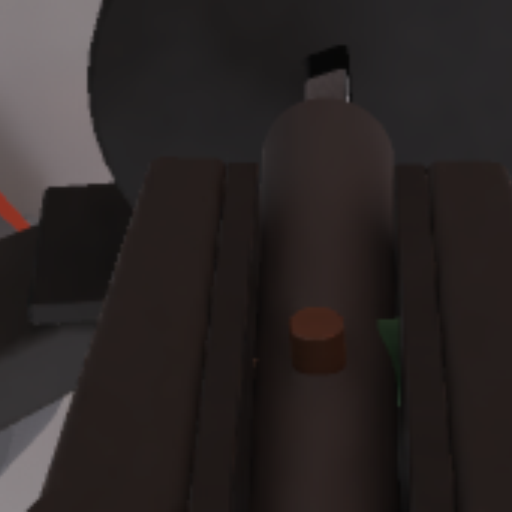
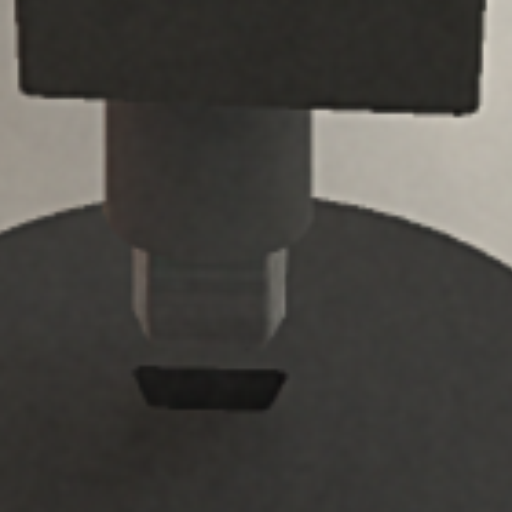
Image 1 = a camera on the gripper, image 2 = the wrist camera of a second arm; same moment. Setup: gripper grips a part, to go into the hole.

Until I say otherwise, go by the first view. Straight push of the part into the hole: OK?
Yes. It's lined up and straight, so slide it straight in.
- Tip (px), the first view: (328, 111)
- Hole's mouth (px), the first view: (328, 90)
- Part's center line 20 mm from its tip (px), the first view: (325, 301)
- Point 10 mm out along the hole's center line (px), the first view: (327, 172)
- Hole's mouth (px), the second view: (209, 388)
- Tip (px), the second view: (208, 330)
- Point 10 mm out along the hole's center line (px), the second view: (208, 177)
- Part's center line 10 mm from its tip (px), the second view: (208, 114)
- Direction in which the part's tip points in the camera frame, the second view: [0.03, 0.92, 0.39]
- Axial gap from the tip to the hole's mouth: 3 mm
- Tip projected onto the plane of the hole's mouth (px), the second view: (208, 388)
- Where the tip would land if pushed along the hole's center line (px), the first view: (328, 89)
